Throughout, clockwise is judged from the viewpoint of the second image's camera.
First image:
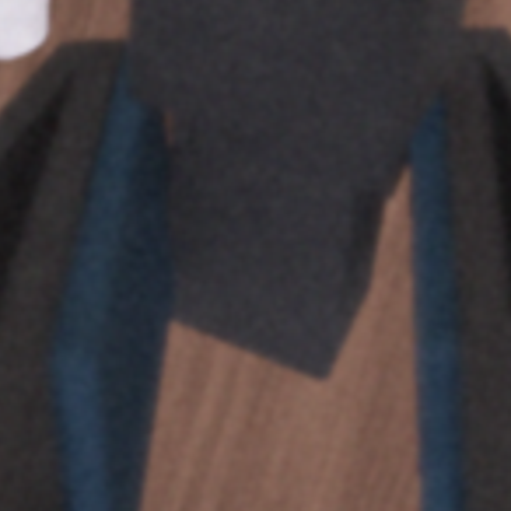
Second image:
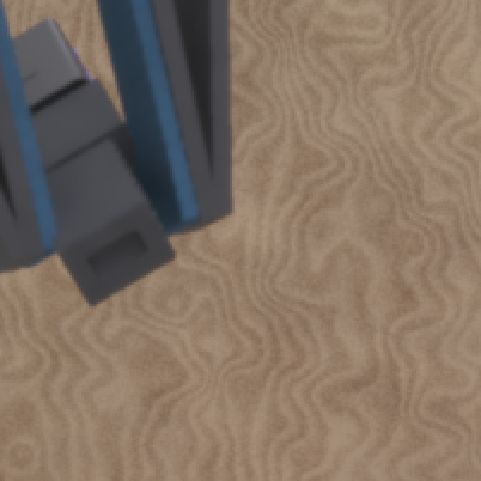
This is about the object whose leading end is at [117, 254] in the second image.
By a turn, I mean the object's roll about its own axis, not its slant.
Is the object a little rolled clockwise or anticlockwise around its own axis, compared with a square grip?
anticlockwise
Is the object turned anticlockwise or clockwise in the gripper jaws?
anticlockwise
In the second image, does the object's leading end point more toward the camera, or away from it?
toward
